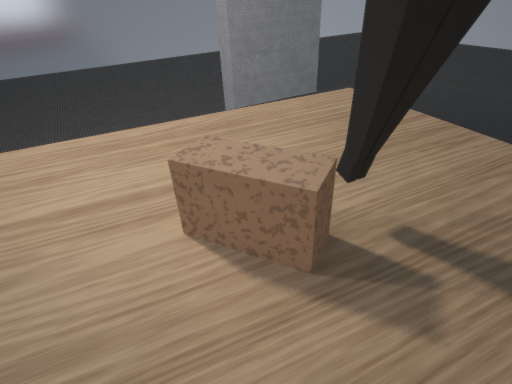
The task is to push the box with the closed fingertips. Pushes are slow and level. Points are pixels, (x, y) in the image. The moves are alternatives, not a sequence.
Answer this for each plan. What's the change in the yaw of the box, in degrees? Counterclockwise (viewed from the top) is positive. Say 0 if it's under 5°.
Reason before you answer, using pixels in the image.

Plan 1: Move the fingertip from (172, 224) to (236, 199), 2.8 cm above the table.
Center of mass: (253, 199)
Looking along the push, its line passes 0.3 cm left of the center of mass.
The fingertip meets that side 31° from head-on, so it slides along it, and the force ends up left of the center of mass.
That turns it clockwise.
Answer: -18

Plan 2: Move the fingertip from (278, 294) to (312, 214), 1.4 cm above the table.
Center of mass: (253, 199)
Looking along the push, its line passes 3.2 cm right of the center of mass.
Pushing on the right turns it counterclockwise.
Answer: 39

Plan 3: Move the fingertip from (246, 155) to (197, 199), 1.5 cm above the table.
Center of mass: (253, 199)
Looking along the push, its line passes 3.9 cm right of the center of mass.
Pushing on the right turns it counterclockwise.
Answer: 38

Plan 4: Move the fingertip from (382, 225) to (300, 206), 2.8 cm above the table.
Center of mass: (253, 199)
The line of the push goes through the center of mass.
That leaves almost no lever to turn it.
Answer: 0

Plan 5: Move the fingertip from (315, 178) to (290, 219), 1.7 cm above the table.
Center of mass: (253, 199)
Looking along the push, its line passes 2.2 cm left of the center of mass.
Pushing on the left turns it clockwise.
Answer: -37

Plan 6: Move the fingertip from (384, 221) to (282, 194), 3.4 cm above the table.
Center of mass: (253, 199)
The line of the push goes through the center of mass.
That leaves almost no lever to turn it.
Answer: 0

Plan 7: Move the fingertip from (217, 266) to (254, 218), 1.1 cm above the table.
Center of mass: (253, 199)
The line of the push goes through the center of mass.
That leaves almost no lever to turn it.
Answer: 0

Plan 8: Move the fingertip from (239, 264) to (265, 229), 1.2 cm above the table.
Center of mass: (253, 199)
Looking along the push, its line passes 1.1 cm right of the center of mass.
Pushing on the right turns it counterclockwise.
Answer: 22
